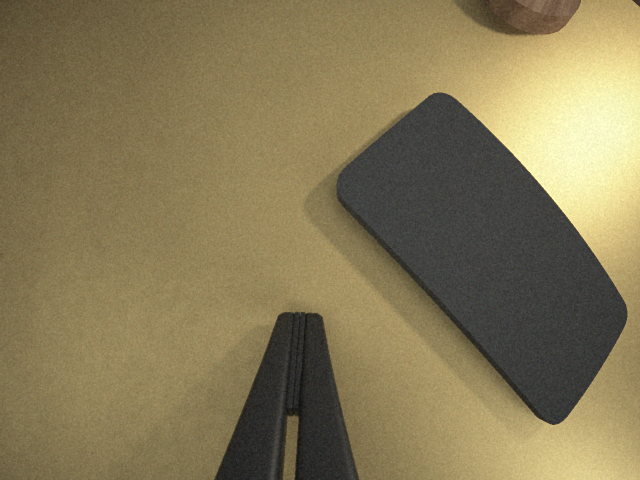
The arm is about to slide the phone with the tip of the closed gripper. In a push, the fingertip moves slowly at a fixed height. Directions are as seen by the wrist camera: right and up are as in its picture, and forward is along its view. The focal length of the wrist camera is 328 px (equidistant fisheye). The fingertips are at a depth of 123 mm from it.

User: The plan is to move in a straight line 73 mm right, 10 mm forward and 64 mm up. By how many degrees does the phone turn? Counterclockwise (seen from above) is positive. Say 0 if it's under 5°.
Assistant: -33
